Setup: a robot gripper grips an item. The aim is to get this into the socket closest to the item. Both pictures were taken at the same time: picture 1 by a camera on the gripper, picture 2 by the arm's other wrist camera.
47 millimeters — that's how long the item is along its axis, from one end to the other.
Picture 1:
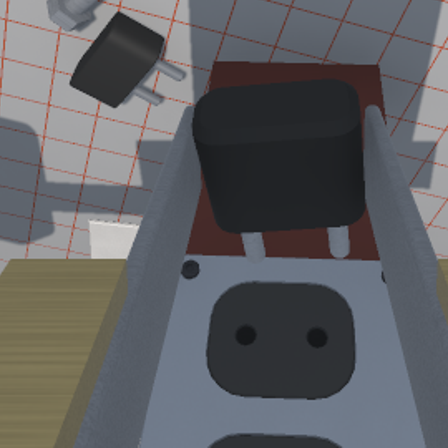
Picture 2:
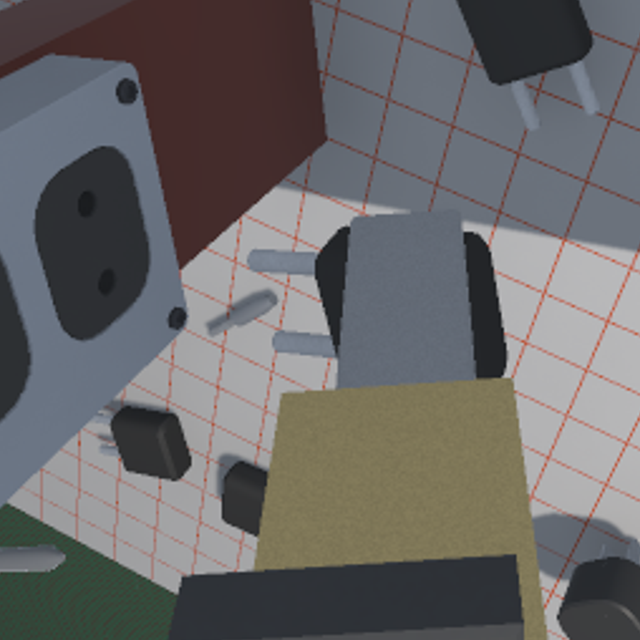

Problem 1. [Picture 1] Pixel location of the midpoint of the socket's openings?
(281, 335)
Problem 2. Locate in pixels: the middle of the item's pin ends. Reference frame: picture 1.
(297, 253)
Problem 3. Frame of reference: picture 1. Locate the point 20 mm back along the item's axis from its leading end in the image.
(288, 196)
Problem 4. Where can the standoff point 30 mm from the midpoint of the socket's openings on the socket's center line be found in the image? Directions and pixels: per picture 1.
(281, 270)
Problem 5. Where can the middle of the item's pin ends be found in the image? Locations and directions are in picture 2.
(264, 301)
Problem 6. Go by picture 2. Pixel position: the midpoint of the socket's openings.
(97, 244)
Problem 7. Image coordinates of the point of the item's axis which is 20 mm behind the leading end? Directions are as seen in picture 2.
(355, 309)
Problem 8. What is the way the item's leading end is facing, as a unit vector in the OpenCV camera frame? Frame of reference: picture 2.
[-0.91, -0.05, 0.40]
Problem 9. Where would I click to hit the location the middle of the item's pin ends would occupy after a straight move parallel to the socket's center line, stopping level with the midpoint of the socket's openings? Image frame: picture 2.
(91, 267)
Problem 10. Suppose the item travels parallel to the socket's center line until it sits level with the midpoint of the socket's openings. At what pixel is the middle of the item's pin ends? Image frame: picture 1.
(295, 349)
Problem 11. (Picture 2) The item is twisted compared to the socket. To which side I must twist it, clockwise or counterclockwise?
Clockwise
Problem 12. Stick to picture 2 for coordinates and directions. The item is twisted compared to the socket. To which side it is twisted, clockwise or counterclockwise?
Counterclockwise
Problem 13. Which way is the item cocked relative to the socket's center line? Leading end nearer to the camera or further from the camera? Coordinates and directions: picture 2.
Further
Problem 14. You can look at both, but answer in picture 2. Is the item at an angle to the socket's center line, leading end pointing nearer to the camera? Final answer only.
No
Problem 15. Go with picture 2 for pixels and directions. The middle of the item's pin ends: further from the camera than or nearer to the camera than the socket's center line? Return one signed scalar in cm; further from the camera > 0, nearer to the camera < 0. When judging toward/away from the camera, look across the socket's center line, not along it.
-0.04
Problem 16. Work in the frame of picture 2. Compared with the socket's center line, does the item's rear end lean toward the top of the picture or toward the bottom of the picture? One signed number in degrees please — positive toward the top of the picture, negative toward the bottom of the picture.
5
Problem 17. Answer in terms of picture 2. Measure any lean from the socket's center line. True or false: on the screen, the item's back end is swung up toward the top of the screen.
True
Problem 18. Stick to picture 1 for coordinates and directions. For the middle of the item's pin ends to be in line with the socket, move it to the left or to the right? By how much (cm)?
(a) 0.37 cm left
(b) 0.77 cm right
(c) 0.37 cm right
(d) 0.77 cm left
a
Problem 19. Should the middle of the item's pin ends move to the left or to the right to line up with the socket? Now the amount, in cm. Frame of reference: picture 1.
0.37 cm left
